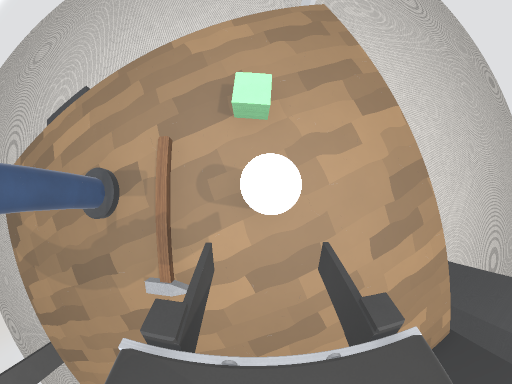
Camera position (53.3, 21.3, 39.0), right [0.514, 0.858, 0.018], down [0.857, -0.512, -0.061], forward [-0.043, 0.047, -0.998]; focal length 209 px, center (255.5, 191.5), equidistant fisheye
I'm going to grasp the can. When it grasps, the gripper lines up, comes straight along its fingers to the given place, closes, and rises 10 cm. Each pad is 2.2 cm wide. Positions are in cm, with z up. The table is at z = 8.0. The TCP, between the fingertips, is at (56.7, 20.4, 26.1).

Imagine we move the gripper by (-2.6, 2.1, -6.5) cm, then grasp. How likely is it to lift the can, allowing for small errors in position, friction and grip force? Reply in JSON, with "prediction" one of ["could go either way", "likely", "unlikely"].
{"prediction": "likely"}

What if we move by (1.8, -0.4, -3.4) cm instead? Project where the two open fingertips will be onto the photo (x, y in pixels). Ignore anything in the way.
(228, 267) and (312, 266)

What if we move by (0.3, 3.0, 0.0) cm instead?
(255, 238) and (357, 235)

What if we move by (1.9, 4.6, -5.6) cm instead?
(279, 233) and (349, 231)

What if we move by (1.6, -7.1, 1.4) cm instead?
(139, 323) and (239, 336)

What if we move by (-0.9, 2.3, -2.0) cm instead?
(238, 223) and (331, 223)

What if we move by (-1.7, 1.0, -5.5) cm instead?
(224, 219) and (301, 219)

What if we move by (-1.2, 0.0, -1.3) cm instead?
(206, 237) and (306, 238)

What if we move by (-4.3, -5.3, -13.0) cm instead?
(180, 222) and (233, 224)
